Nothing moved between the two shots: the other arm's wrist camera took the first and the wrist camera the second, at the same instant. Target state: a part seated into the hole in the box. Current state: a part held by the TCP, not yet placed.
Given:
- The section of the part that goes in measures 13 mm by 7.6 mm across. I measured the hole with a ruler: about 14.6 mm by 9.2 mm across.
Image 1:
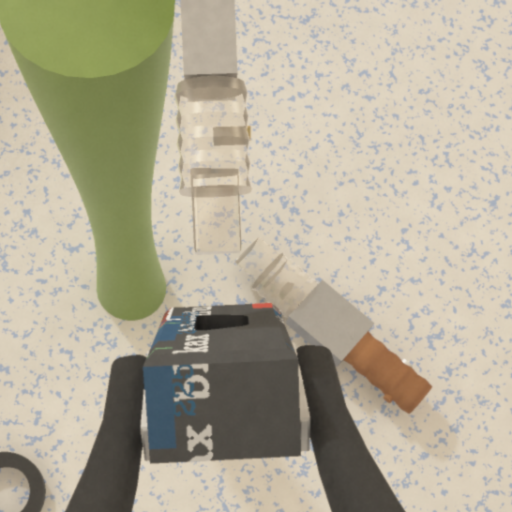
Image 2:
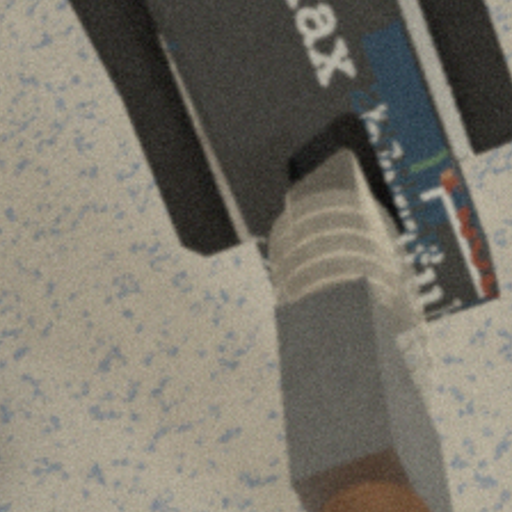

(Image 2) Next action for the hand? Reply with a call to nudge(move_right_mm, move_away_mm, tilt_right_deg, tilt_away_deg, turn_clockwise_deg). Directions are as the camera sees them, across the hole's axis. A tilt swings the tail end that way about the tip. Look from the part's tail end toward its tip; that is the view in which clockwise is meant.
nudge(0.7, 2.3, -2, -8, 1)

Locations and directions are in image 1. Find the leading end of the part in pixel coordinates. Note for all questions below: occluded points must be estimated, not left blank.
(218, 252)

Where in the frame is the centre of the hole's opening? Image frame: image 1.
(221, 321)

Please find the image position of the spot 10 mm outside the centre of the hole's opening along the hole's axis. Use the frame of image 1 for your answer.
(219, 263)

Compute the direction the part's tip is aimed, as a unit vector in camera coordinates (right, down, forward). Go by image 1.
[0.04, 1.00, 0.07]

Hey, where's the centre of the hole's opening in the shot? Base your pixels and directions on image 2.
(341, 188)

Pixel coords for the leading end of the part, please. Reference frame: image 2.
(336, 213)

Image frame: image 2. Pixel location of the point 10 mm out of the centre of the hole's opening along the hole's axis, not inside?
(344, 227)

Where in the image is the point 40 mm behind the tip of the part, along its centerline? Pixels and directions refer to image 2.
(372, 469)

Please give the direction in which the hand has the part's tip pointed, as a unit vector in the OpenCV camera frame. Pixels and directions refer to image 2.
[-0.13, -0.66, 0.74]

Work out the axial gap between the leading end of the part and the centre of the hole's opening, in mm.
12.0 mm

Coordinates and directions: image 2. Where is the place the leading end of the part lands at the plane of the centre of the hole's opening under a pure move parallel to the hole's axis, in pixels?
(333, 167)

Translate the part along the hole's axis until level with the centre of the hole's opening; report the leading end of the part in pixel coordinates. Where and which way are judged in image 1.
(221, 324)
